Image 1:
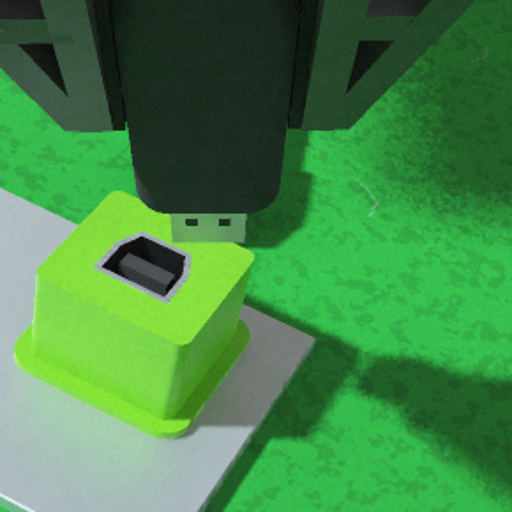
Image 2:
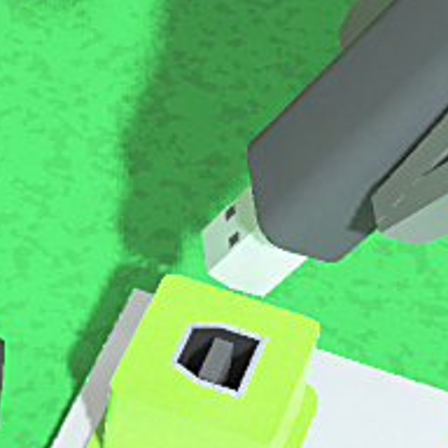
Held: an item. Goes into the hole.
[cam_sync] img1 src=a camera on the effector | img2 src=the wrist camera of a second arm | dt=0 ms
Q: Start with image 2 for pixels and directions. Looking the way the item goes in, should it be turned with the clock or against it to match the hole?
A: With it
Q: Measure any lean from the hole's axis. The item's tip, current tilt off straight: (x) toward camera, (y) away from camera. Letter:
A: y
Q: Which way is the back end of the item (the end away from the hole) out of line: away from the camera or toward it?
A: Toward it
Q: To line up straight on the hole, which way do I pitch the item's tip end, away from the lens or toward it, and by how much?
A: Toward the lens, 2°
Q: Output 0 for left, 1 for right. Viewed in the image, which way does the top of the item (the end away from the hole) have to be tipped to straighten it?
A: 0
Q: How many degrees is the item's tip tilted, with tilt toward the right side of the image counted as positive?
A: -27°
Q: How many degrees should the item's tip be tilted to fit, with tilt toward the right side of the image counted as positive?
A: 27°
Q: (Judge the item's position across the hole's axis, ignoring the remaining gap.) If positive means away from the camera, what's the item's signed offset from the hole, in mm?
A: +5.7 mm
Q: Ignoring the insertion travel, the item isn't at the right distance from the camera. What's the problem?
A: It's too far from the camera.
